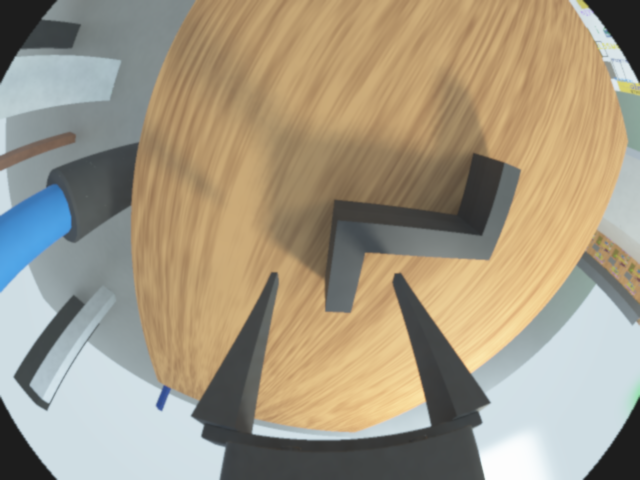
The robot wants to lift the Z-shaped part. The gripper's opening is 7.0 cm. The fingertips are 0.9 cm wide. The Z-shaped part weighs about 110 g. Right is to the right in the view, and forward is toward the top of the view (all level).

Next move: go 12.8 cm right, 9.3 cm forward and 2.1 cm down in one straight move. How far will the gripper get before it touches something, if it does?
About 1.9 cm
